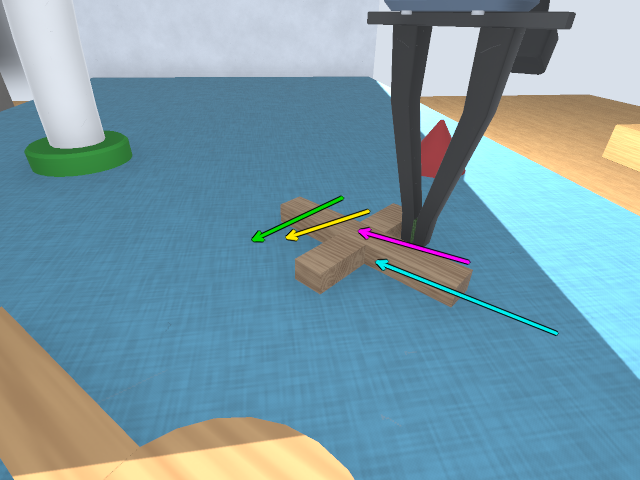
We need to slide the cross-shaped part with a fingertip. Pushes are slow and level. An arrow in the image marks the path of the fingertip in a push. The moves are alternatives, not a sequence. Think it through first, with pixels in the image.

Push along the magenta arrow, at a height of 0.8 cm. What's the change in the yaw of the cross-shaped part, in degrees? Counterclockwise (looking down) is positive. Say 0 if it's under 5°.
Center of mass: [362, 242]
Path: [468, 262] to [360, 231]
Looking along the push, its line passes 1.0 cm right of the center of mass.
Pushing on the right turns it counterclockwise.
Answer: 10

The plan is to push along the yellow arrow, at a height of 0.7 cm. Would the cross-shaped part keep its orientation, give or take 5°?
Center of mass: [362, 242]
Path: [368, 211] to [287, 237]
Looking along the push, its line passes 3.1 cm right of the center of mass.
Pushing on the right turns it counterclockwise.
Answer: No
